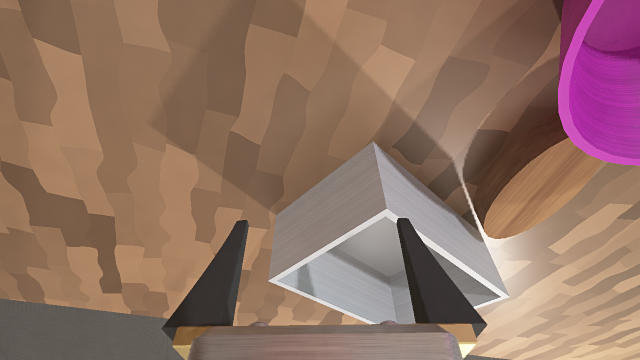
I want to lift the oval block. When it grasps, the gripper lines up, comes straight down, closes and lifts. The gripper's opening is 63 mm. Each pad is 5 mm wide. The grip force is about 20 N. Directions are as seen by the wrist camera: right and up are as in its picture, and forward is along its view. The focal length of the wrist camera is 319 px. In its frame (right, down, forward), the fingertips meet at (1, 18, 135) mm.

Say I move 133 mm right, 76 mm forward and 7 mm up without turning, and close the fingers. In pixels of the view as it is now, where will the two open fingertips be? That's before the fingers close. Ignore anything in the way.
(473, 196) and (569, 195)

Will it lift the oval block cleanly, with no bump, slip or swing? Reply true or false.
true

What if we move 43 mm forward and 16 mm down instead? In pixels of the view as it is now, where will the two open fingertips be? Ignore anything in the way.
(265, 240) and (378, 238)

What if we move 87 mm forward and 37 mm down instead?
(276, 259) and (366, 258)

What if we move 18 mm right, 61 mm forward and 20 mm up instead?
(300, 177) and (403, 176)
